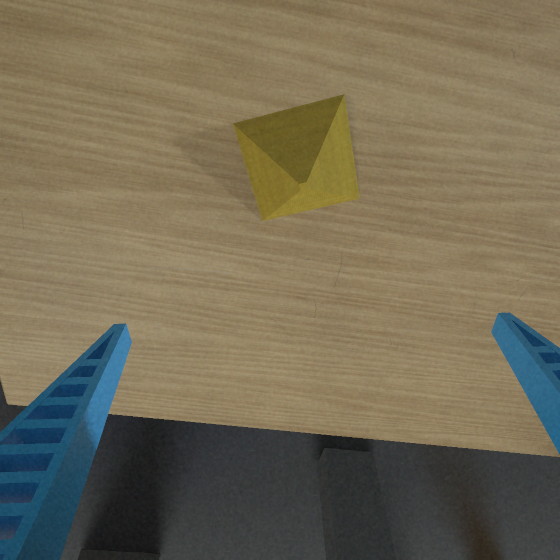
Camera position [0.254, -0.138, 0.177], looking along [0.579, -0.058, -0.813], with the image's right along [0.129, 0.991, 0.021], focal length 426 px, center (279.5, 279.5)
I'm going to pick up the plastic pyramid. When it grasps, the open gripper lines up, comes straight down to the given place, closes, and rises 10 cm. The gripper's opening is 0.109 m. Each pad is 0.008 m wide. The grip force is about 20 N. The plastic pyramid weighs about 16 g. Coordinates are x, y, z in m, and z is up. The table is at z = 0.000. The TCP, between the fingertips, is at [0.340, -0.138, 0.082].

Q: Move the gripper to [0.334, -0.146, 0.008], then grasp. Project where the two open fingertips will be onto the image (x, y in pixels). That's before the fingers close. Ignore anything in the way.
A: [152, 208] and [404, 201]

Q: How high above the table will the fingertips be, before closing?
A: 0.008 m

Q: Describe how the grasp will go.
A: It slips out as the fingers close.

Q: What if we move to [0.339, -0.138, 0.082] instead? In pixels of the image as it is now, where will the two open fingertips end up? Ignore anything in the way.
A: [127, 329] and [495, 319]

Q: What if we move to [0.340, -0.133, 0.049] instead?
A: [165, 269] and [467, 260]

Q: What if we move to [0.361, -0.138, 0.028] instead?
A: [179, 283] and [432, 276]
